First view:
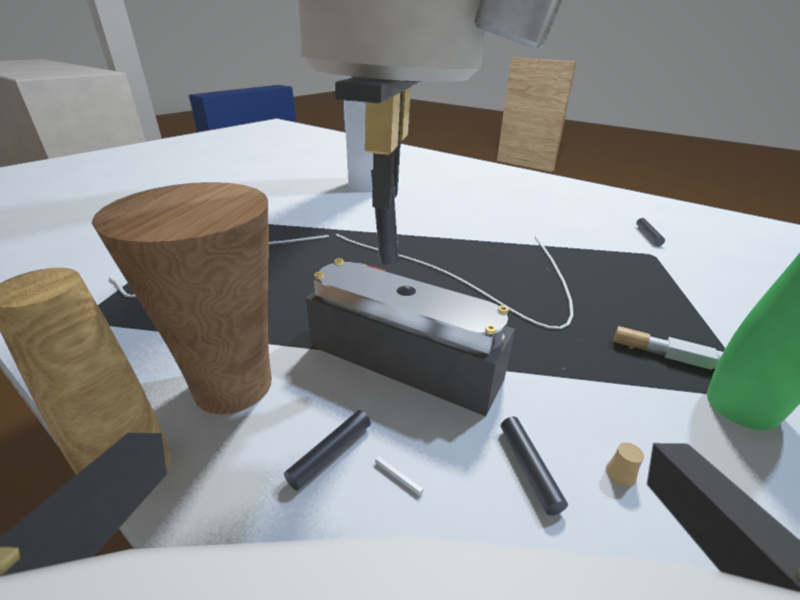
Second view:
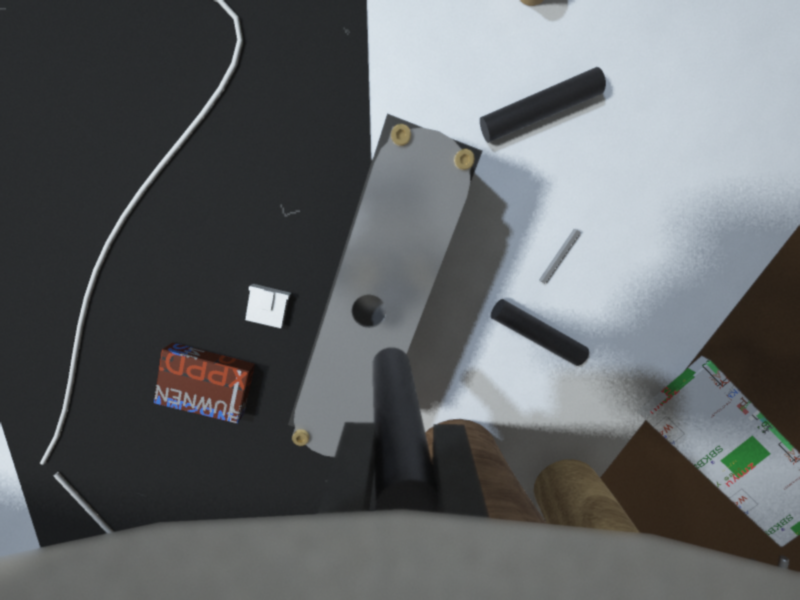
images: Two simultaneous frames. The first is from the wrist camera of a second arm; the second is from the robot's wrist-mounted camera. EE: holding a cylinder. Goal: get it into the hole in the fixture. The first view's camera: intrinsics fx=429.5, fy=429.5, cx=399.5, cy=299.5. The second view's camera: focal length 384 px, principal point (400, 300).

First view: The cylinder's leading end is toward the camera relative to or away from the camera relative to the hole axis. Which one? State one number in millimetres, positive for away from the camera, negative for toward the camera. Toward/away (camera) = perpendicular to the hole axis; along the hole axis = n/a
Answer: -6.5

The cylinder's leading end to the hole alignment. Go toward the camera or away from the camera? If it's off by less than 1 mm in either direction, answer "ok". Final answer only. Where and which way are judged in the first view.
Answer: Away

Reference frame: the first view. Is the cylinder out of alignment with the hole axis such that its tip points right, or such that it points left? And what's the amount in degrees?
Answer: Right, 4°

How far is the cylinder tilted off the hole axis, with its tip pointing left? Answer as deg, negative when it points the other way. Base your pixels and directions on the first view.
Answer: -4

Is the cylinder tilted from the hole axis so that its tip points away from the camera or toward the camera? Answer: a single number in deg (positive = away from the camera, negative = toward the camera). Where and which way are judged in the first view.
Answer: 3

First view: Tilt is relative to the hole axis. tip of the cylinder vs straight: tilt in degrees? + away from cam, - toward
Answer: +3°
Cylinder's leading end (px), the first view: (389, 259)
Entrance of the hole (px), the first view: (406, 290)
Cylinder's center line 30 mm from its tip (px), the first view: (385, 212)
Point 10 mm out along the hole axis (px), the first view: (406, 277)
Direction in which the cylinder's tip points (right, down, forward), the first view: [0.05, 0.81, 0.58]
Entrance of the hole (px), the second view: (368, 311)
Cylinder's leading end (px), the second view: (391, 364)
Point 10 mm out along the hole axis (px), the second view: (367, 319)
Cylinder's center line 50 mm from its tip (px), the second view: (406, 492)
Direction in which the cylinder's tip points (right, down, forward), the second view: [-0.08, -0.32, 0.95]
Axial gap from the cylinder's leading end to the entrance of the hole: 25.5 mm
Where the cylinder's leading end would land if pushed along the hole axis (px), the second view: (391, 335)
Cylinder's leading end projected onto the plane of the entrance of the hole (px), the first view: (389, 296)
